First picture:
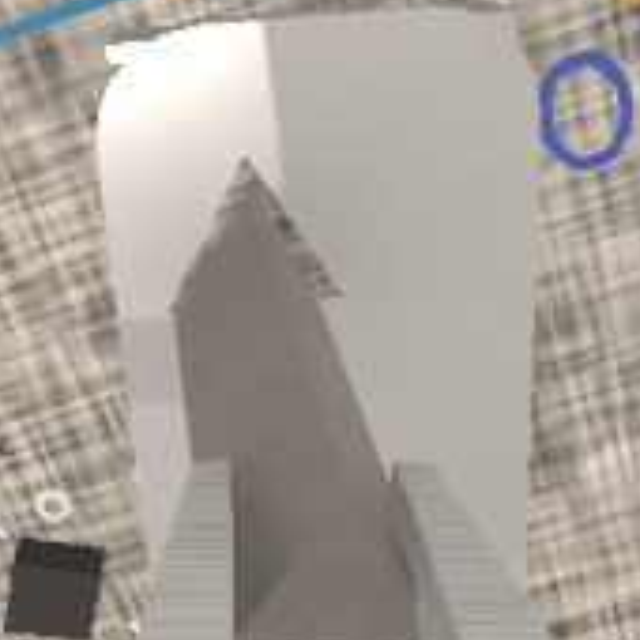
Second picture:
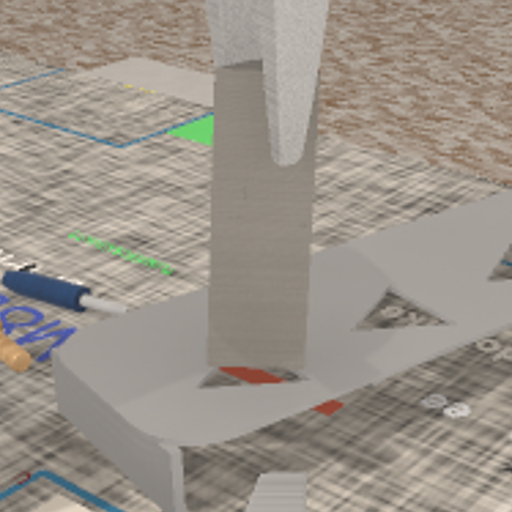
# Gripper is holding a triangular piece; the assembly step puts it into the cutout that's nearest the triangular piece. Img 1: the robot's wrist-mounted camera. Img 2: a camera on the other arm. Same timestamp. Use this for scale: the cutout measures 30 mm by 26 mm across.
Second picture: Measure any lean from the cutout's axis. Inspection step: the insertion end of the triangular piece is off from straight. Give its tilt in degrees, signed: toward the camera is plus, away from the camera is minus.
6.8°

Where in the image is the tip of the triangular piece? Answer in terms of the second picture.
[255, 356]

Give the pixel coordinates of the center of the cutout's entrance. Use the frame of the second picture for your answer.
[250, 367]

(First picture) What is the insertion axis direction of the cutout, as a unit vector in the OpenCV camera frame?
[-0.03, -0.36, 0.93]

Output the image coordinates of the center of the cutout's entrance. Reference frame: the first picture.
[252, 256]

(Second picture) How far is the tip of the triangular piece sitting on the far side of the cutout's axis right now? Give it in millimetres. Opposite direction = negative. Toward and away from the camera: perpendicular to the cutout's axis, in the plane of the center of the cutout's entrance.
0

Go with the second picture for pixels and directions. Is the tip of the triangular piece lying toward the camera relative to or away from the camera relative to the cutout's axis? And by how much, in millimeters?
0 mm

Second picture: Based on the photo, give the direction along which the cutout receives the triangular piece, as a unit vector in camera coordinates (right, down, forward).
[0.01, 0.90, 0.44]

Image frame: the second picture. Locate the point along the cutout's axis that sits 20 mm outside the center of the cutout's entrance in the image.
[247, 299]

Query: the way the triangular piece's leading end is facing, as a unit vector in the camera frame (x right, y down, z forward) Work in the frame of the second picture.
[-0.05, 0.94, 0.32]

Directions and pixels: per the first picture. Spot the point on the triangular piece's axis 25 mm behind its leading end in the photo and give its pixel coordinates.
[269, 347]

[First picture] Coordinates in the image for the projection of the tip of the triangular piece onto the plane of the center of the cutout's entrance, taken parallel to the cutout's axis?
[247, 263]

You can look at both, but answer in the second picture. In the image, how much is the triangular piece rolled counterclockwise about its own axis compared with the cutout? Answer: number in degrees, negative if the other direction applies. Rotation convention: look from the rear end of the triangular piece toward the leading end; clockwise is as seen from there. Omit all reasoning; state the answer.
-4.6

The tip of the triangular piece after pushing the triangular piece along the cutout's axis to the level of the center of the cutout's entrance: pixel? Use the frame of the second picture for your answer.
[256, 367]

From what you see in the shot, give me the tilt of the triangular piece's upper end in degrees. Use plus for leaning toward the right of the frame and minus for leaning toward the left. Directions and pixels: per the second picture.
4.2°

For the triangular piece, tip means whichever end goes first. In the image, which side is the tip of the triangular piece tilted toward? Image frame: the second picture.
Left

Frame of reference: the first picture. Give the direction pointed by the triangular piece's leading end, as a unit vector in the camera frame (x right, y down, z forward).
[-0.10, -0.47, 0.88]

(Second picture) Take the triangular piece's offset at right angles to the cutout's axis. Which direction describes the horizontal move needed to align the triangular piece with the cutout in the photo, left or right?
Left

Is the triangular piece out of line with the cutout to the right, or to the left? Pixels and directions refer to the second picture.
right

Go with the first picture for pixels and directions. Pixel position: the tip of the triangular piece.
[248, 269]

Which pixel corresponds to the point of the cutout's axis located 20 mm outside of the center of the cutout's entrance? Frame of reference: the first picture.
[259, 299]
